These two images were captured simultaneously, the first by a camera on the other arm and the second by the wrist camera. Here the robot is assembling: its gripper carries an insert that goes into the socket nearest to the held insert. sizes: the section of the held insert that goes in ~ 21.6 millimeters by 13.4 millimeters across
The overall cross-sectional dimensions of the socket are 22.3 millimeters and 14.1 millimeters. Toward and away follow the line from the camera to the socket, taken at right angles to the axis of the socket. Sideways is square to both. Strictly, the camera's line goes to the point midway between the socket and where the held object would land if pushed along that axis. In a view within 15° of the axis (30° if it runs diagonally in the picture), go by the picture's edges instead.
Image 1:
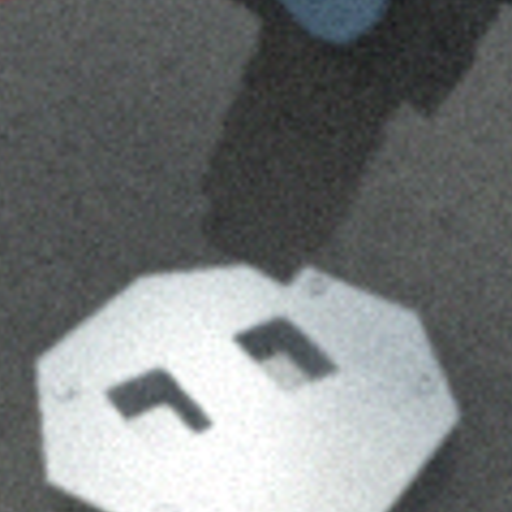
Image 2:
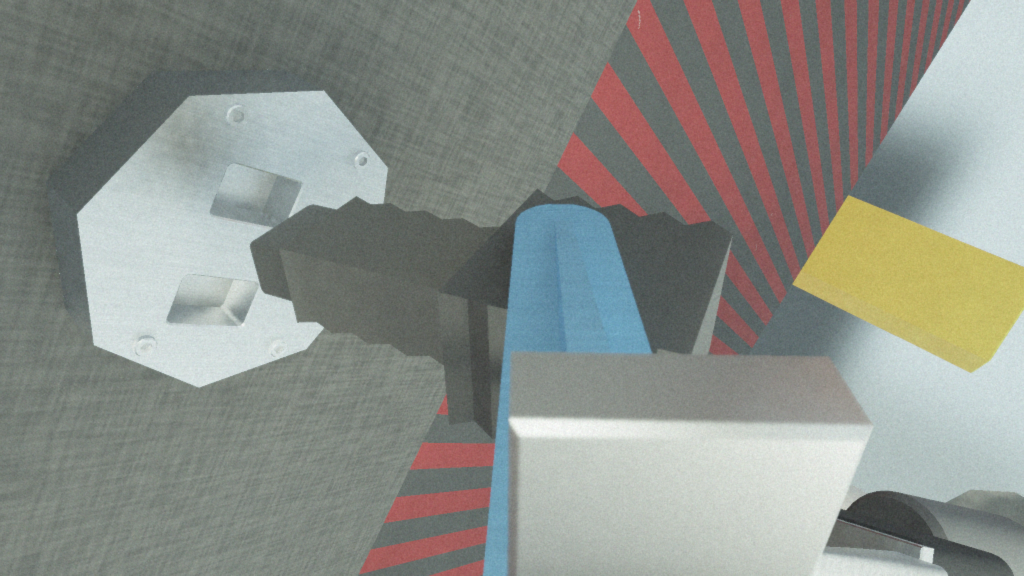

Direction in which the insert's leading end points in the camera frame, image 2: [-0.91, -0.22, 0.34]
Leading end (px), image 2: (286, 246)
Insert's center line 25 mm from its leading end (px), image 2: (377, 269)

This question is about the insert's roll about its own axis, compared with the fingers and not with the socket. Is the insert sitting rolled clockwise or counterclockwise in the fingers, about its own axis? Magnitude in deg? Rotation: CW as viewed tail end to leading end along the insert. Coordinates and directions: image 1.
3° counterclockwise

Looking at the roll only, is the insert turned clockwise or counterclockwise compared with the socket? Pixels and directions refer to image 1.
Counterclockwise

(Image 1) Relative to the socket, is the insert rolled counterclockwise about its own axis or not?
Yes

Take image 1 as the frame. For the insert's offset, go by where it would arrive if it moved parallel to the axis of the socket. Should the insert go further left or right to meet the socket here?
right
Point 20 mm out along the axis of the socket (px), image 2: (302, 231)
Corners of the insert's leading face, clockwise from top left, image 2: (248, 243), (310, 203), (319, 249), (261, 292)
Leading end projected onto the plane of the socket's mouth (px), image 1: (256, 340)
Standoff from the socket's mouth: 24.7 mm
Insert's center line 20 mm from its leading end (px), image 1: (287, 172)
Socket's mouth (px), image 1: (284, 352)

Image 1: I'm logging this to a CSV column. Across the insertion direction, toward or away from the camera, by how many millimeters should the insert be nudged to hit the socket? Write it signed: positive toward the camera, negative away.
4.0

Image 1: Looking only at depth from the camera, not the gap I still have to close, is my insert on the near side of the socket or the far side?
It's on the far side.
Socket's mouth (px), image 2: (259, 198)
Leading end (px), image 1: (254, 248)
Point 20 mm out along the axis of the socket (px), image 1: (284, 278)
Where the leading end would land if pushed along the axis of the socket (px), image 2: (232, 203)
